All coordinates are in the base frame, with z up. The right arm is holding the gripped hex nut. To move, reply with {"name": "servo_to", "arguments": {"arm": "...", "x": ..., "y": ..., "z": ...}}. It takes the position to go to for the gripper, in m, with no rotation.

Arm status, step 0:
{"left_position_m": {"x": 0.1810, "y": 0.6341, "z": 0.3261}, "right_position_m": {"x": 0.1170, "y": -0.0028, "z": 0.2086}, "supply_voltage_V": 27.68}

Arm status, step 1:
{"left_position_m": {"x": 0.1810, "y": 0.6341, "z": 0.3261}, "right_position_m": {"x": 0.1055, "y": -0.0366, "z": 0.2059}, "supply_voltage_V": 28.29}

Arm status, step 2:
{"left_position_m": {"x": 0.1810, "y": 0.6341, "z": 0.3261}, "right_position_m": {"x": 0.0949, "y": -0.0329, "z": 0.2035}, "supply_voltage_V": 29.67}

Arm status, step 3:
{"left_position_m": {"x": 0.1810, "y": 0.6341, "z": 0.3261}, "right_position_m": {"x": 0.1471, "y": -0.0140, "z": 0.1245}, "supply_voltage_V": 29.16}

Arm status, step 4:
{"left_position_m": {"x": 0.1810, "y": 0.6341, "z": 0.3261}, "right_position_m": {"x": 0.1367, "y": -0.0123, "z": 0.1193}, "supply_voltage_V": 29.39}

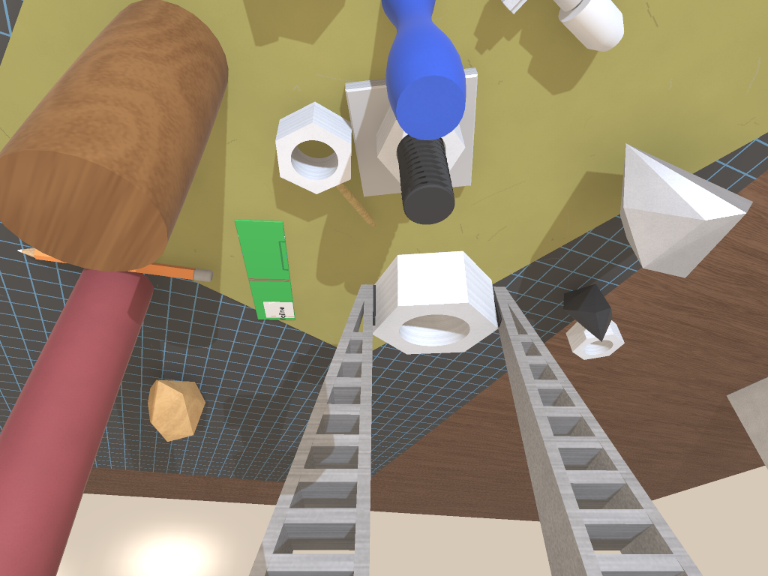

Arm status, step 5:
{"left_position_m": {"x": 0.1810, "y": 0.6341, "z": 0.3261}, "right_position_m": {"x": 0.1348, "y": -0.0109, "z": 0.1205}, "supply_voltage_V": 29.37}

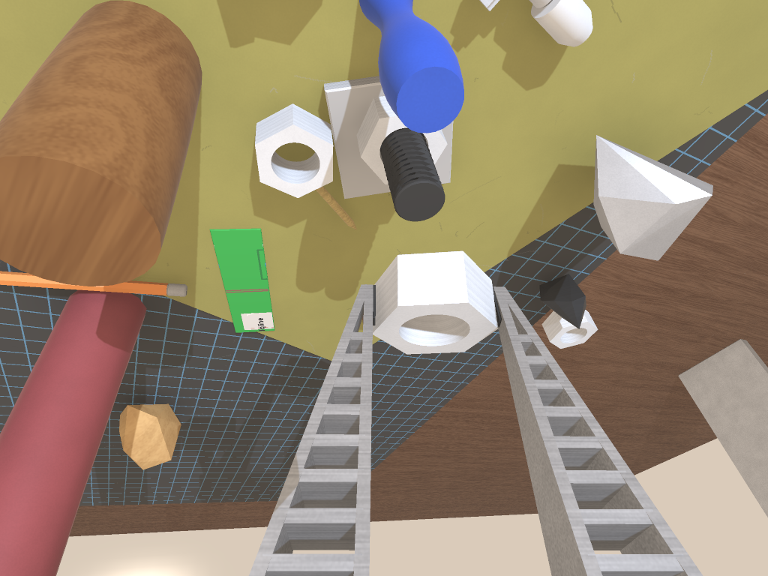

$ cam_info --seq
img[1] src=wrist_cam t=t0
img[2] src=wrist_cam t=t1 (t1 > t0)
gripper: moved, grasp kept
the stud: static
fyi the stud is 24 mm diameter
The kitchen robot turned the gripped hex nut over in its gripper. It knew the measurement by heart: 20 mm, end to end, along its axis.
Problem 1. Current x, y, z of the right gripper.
{"x": 0.1348, "y": -0.0109, "z": 0.1205}
